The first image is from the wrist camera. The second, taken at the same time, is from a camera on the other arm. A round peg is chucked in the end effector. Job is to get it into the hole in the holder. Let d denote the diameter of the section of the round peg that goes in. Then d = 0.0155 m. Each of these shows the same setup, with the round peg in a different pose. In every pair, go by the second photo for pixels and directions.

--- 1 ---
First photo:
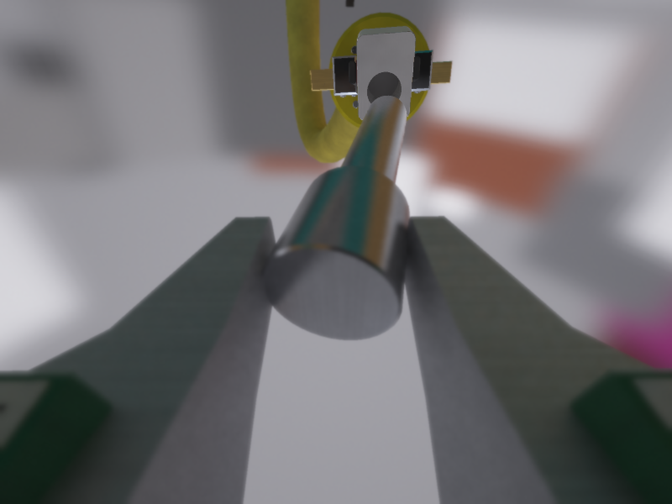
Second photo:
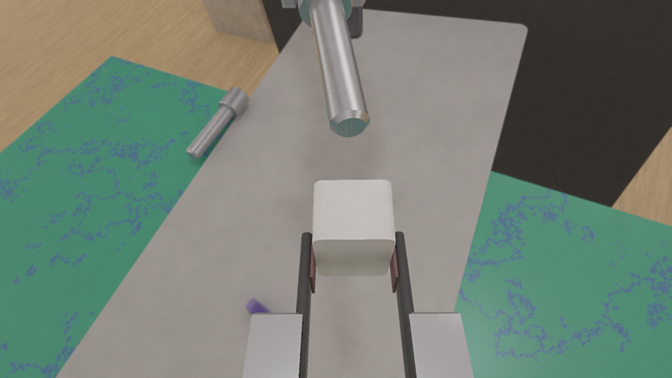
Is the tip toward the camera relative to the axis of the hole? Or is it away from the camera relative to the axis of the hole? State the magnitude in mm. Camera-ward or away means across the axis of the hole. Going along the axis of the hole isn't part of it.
Toward, 1.6 mm

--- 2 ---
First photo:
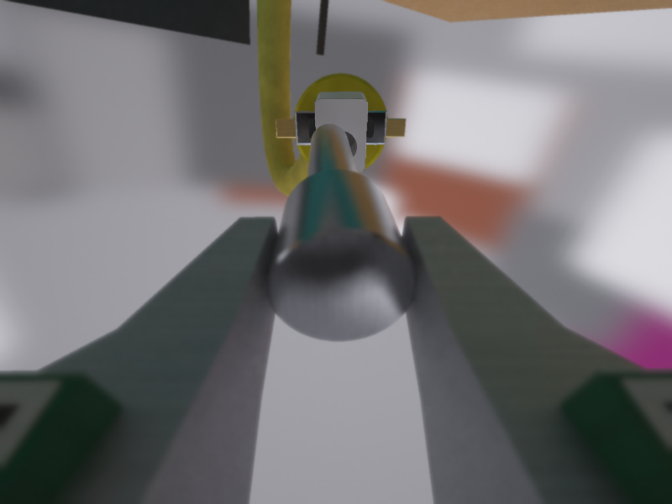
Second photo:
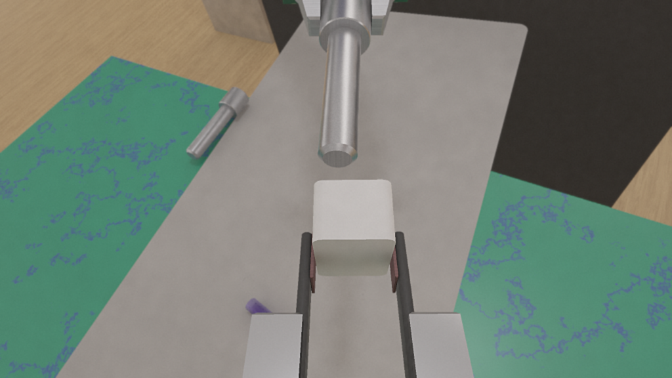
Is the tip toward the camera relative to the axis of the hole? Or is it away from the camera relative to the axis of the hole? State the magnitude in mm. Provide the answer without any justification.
Away, 8.6 mm

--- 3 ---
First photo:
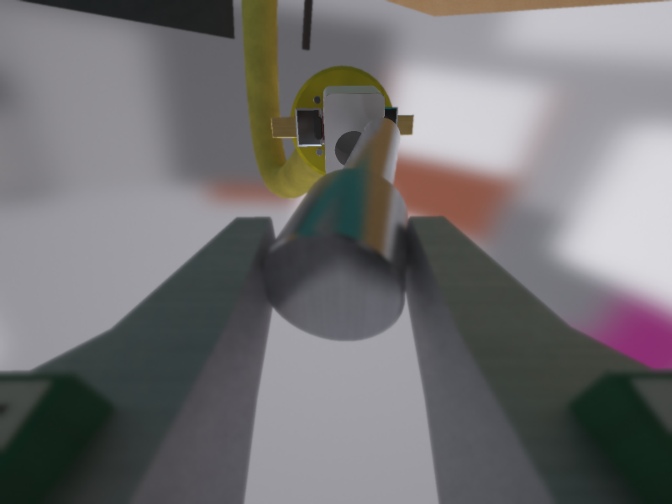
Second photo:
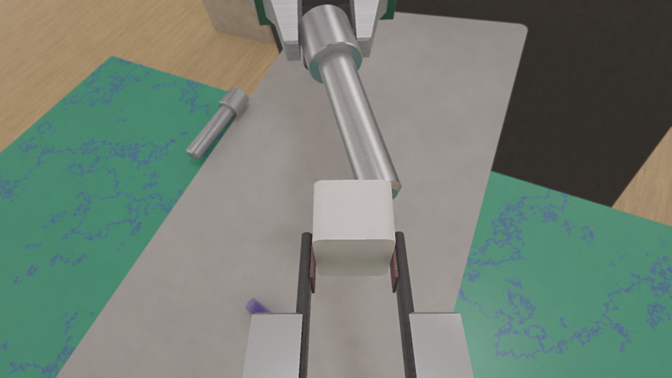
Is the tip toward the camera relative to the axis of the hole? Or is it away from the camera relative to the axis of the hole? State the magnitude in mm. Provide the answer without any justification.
Away, 7.2 mm
